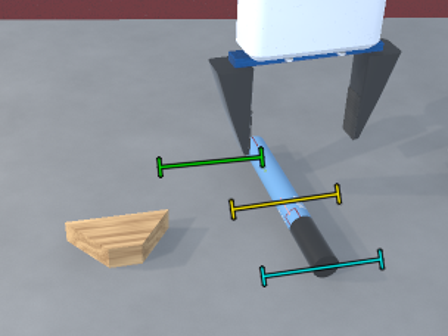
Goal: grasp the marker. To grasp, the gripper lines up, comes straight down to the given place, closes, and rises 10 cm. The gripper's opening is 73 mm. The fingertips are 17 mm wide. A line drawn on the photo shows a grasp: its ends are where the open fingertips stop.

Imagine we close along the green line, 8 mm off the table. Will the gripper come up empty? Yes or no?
Yes
